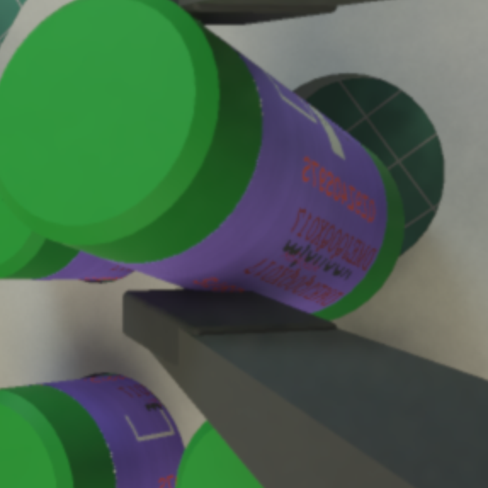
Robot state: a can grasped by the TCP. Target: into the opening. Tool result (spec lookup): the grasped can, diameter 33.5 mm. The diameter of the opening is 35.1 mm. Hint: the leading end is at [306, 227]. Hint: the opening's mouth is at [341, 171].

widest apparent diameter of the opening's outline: 199 px
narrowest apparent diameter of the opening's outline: 193 px
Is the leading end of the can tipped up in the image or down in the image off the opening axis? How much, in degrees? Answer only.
down, 10°
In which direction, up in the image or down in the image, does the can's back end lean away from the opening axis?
up
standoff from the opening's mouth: 8 mm
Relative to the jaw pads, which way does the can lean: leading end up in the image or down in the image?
down
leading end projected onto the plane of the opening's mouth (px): [328, 229]
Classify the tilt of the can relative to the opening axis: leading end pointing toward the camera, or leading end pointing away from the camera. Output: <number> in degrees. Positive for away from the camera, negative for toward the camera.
3
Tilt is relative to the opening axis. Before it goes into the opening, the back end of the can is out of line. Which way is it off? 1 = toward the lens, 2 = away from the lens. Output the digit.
1
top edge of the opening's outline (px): [350, 72]
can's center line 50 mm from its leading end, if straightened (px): [143, 216]
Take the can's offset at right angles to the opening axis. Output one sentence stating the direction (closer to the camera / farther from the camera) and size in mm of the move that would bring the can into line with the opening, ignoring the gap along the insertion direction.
Move it 1 mm closer to the camera.
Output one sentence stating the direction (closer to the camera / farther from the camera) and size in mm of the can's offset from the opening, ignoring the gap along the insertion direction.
The can is 1 mm farther from the camera.
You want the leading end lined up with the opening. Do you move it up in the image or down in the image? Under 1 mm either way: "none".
up
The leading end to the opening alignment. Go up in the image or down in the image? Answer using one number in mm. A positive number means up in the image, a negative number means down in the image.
10
